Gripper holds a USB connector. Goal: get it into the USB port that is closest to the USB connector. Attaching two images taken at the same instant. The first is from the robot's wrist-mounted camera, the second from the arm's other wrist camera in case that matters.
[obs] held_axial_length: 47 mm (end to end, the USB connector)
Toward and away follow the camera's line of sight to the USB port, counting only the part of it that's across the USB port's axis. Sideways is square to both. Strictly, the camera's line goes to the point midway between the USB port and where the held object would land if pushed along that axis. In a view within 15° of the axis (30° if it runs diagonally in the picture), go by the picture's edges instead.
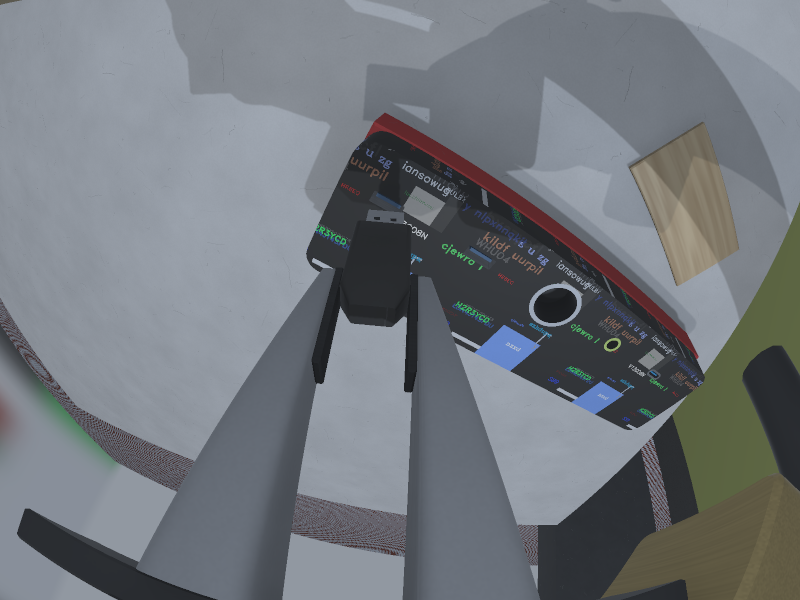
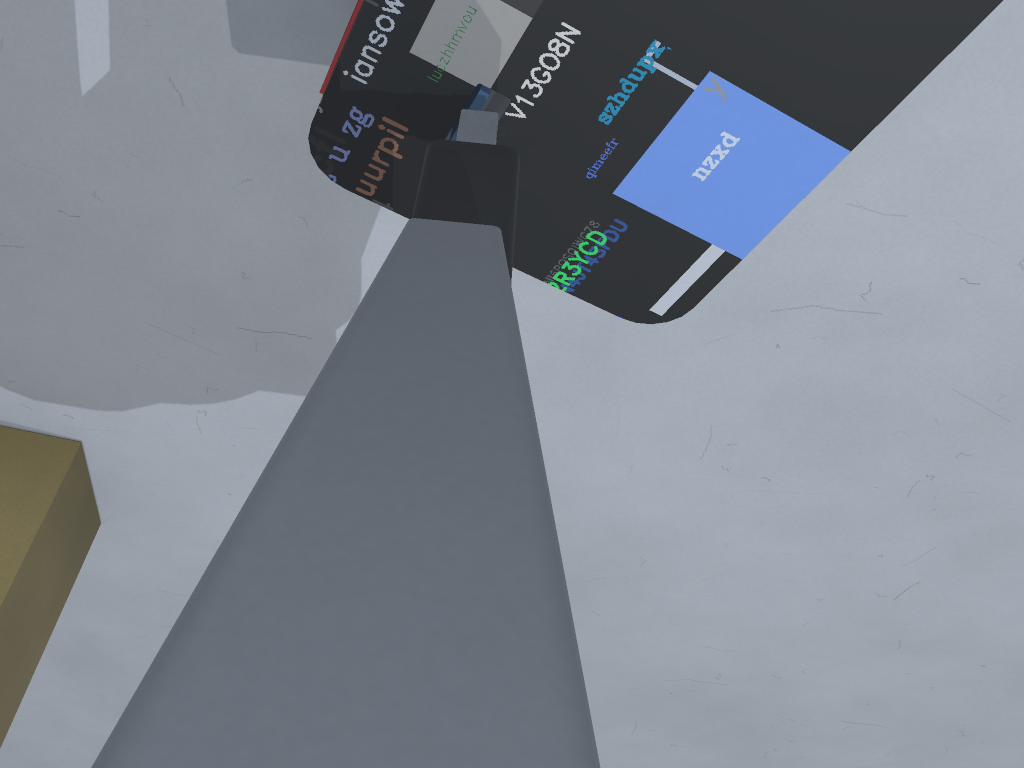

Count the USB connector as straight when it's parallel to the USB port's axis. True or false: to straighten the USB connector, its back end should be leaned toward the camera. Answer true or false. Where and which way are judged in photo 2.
false
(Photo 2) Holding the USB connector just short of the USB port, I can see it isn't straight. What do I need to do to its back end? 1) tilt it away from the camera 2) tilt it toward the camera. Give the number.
1
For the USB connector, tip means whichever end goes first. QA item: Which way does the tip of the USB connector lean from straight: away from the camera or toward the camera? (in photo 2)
The tip leans 7.4° away from the camera.
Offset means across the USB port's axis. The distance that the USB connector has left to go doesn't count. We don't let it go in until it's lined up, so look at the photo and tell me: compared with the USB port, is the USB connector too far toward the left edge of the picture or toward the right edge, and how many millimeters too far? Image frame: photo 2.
Toward the right edge, 1.1 mm
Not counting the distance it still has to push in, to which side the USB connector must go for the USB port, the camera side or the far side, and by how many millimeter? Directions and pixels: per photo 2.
To the far side, 1.4 mm.
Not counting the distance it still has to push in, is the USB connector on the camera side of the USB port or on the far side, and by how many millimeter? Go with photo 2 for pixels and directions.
On the camera side, 1.4 mm.
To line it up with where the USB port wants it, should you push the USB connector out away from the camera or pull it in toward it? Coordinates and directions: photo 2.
Push out
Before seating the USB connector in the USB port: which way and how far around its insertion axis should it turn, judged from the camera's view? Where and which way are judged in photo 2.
clockwise 23.3°
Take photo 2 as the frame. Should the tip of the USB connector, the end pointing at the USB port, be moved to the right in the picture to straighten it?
Yes
